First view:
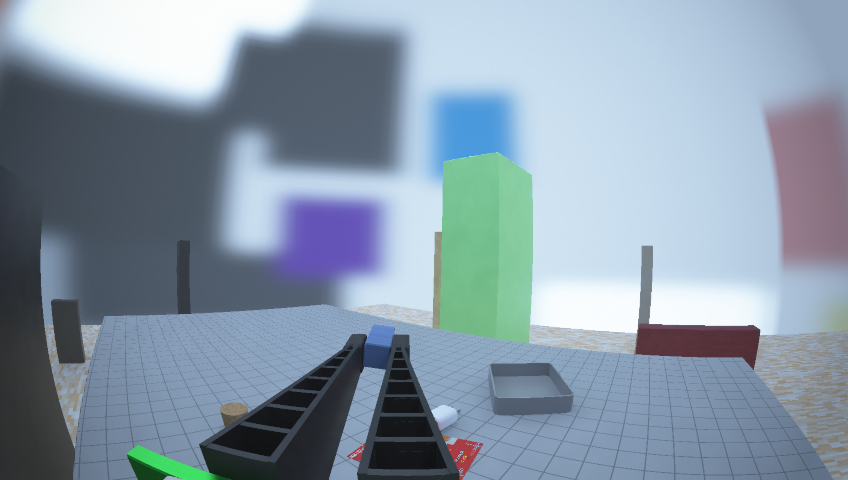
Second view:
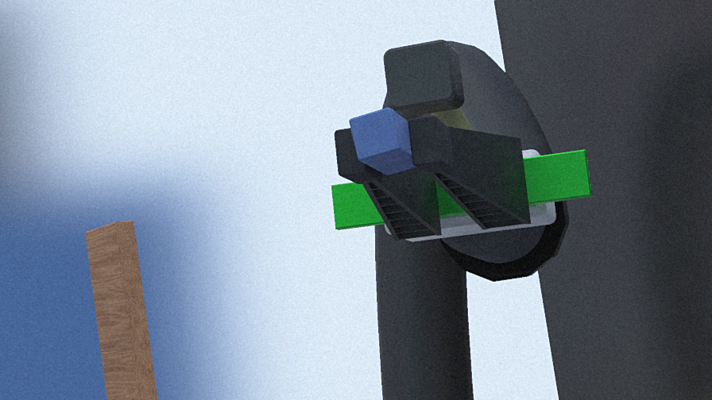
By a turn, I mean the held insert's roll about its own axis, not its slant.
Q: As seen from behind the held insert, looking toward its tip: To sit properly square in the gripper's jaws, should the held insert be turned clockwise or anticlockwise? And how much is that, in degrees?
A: anticlockwise, 8.0 deg
